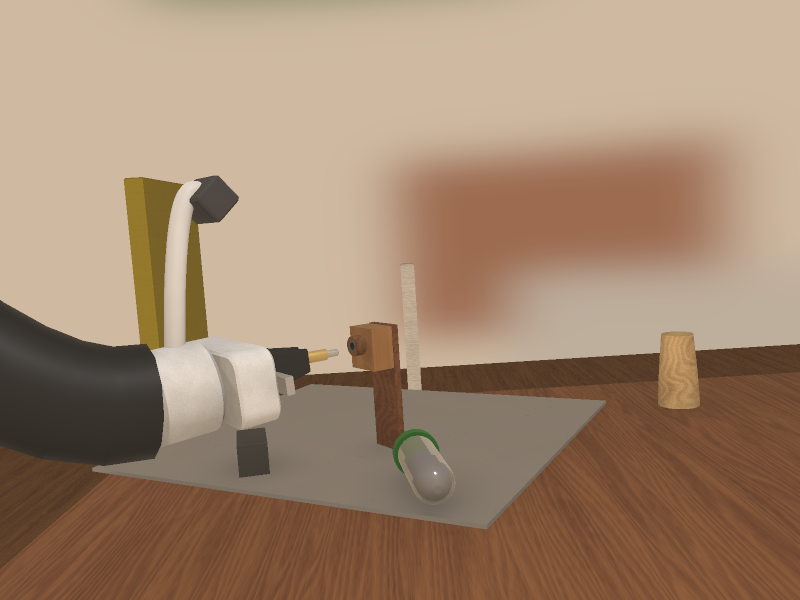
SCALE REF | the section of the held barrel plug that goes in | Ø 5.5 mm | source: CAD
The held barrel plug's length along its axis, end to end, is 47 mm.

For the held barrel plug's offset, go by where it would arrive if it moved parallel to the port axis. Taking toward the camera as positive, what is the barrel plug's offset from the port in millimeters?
-11 mm
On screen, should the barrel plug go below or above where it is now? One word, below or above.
above
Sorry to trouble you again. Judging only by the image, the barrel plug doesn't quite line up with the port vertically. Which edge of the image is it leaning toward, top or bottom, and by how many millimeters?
Bottom, 2 mm
